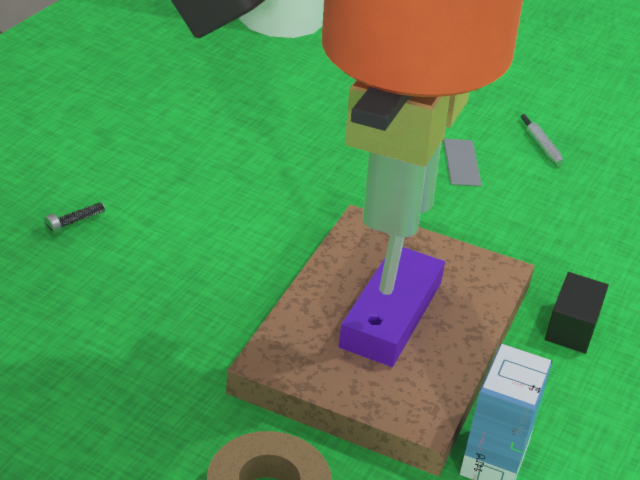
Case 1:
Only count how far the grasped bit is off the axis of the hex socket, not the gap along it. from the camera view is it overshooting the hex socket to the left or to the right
to the right
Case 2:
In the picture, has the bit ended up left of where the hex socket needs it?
No
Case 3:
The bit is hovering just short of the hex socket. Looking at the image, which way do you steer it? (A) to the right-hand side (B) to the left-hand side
B
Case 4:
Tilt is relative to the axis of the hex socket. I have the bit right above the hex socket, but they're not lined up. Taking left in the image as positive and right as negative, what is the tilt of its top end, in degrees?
-2°
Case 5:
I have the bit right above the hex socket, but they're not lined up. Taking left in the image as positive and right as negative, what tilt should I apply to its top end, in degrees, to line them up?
2°
